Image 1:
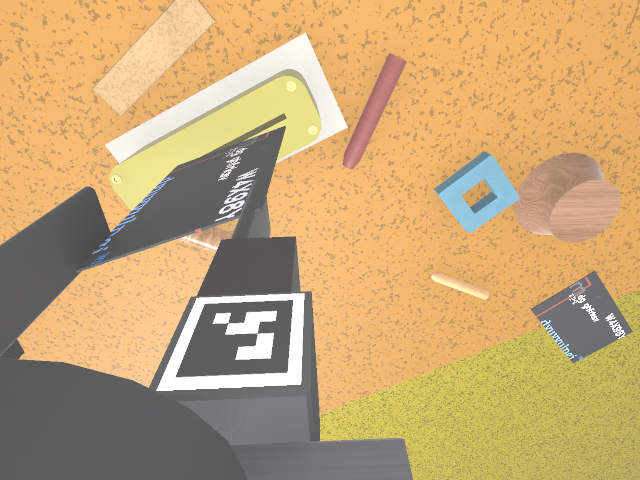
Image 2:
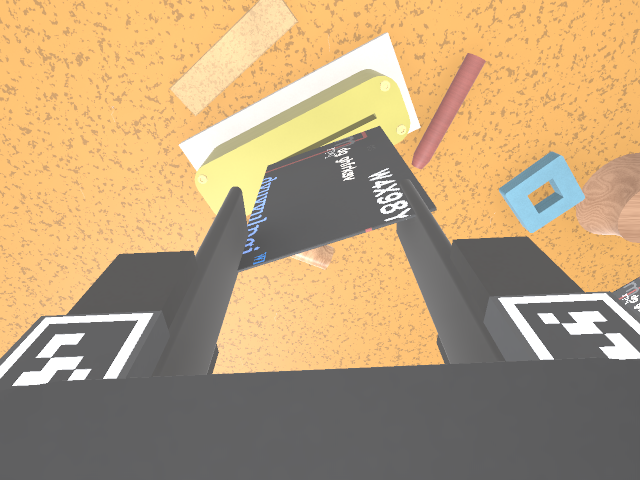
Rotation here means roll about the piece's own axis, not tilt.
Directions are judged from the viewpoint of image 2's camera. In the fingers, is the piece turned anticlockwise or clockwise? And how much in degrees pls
anticlockwise, 17 degrees
